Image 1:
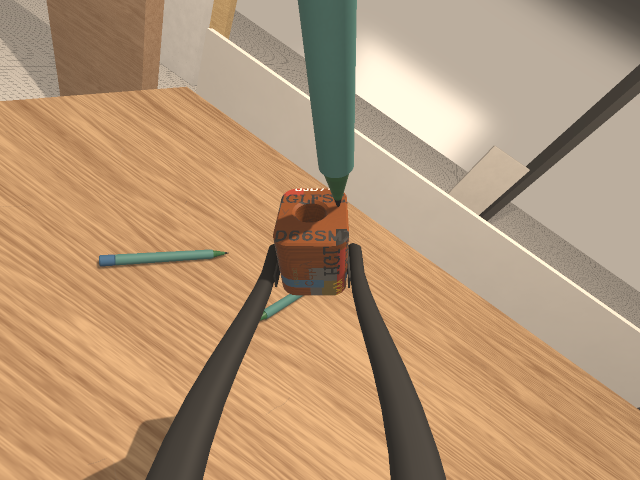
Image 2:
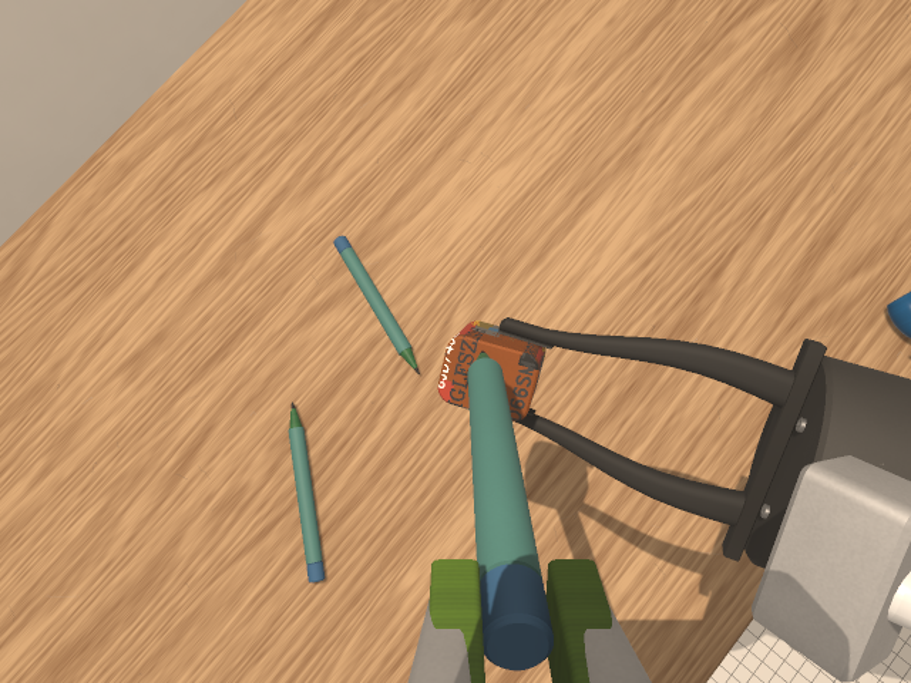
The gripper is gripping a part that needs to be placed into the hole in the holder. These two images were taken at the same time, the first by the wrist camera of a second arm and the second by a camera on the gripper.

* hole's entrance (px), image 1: [310, 210]
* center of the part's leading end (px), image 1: [338, 205]
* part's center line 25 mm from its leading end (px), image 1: [335, 157]
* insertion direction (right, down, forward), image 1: [0.03, 0.73, 0.69]
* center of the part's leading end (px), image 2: [482, 352]
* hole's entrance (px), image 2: [483, 381]
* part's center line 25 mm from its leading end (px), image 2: [485, 378]
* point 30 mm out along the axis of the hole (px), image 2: [466, 407]
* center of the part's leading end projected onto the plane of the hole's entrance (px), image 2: [482, 351]
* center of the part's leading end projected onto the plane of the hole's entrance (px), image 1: [338, 206]
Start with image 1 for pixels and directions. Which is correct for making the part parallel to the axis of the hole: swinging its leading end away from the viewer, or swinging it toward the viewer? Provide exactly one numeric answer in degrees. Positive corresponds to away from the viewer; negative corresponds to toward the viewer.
-14
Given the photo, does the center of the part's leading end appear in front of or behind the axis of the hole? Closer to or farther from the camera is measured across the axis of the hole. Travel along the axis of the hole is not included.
behind
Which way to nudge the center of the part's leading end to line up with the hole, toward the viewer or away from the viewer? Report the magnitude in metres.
toward, 0.0024 m
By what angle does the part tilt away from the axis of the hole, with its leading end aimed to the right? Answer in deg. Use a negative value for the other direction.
+3
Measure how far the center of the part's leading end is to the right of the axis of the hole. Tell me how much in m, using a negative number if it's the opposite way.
+0.0112
